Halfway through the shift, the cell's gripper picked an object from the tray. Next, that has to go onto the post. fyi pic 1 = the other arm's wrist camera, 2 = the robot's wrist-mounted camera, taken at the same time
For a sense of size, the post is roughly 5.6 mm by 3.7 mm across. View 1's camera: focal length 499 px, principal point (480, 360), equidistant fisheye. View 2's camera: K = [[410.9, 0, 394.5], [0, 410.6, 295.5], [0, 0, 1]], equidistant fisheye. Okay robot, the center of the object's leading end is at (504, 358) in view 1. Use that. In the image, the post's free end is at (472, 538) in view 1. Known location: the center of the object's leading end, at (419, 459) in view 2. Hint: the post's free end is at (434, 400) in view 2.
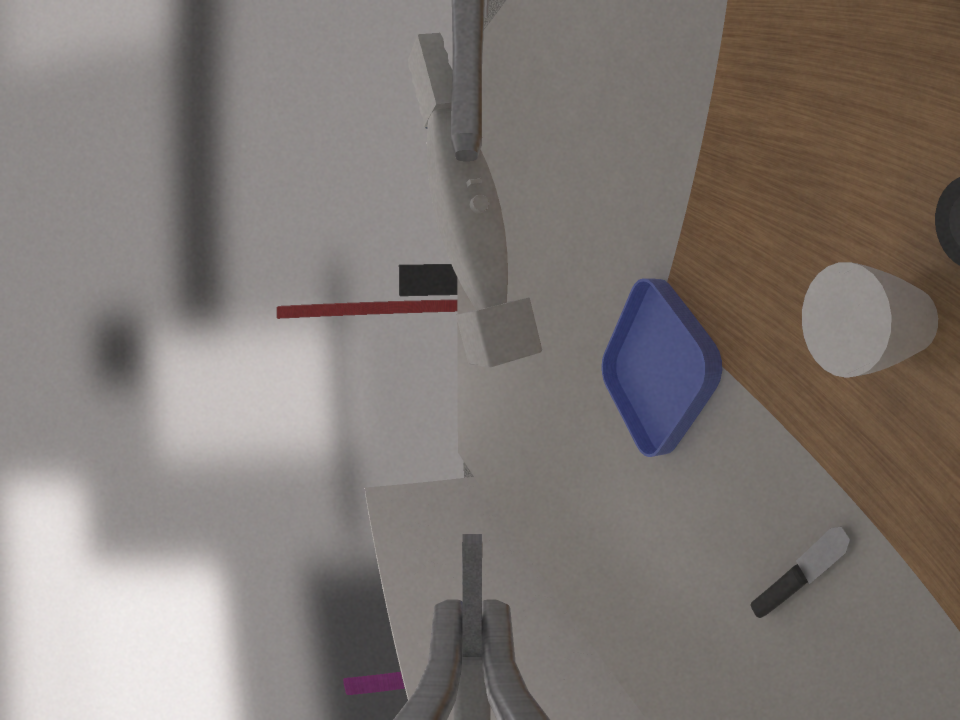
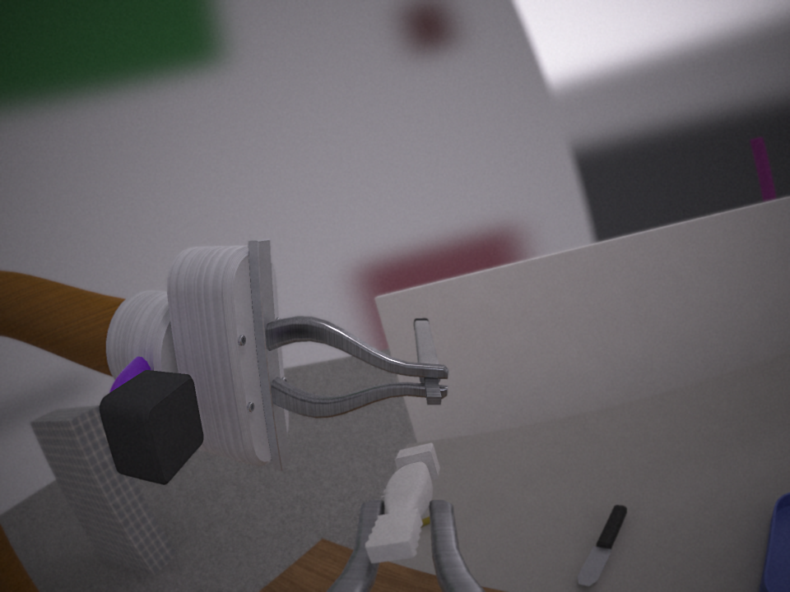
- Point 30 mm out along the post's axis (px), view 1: (472, 377)
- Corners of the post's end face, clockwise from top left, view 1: (462, 534), (481, 534), (482, 543), (462, 543)
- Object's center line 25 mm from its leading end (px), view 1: (467, 212)
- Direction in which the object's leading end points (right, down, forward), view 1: [0.24, 0.96, 0.12]
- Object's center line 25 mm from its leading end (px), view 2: (410, 489)
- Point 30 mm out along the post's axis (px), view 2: (440, 440)
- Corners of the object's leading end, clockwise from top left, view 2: (398, 450), (432, 442), (440, 468), (406, 476)
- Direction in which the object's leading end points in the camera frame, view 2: [0.16, 0.05, 0.99]
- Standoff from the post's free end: 33 mm
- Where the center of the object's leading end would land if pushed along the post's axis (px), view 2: (416, 412)
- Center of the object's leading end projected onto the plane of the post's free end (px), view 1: (502, 551)

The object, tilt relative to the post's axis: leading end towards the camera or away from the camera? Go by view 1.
Away

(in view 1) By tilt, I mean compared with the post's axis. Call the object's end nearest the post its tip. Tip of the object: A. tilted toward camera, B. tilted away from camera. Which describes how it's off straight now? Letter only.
B

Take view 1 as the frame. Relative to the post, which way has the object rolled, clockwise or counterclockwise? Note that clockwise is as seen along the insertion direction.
Counterclockwise

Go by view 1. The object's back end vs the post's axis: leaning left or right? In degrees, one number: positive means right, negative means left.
-14.3

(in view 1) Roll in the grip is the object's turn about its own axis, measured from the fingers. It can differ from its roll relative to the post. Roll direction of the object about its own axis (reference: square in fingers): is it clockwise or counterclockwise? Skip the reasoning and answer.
Counterclockwise

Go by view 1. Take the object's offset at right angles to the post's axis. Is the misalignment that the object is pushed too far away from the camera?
No

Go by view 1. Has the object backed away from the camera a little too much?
No

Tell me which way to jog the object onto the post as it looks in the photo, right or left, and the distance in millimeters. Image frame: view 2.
Right, 8 millimeters
